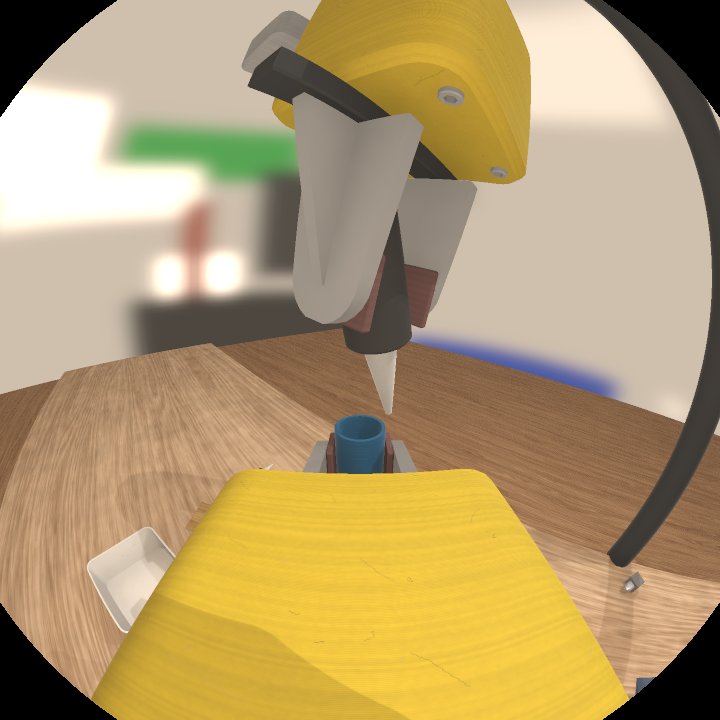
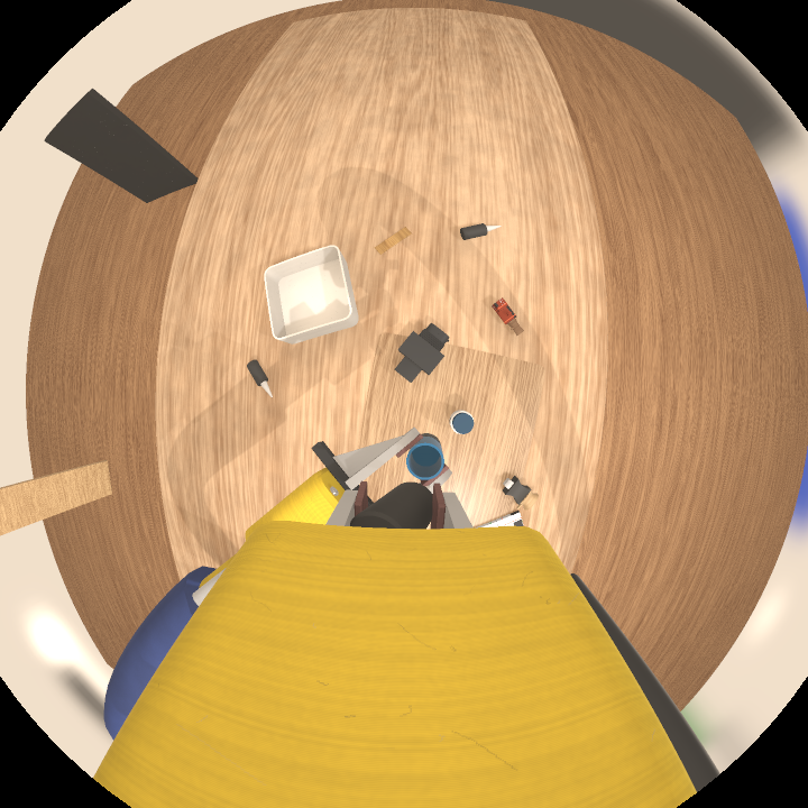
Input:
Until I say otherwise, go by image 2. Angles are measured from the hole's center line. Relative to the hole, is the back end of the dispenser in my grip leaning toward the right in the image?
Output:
No
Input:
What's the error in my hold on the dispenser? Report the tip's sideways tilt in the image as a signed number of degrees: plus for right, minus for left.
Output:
13°
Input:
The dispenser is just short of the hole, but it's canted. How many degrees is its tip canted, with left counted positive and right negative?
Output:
-13°
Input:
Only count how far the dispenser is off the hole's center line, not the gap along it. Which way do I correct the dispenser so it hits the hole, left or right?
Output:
left
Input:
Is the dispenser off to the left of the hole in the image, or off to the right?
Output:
It's off to the right.
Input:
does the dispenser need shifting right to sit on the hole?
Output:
no
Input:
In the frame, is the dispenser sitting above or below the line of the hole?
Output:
Below
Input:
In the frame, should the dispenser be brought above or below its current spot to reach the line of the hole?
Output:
Above
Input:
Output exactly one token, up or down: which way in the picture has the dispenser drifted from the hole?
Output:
down
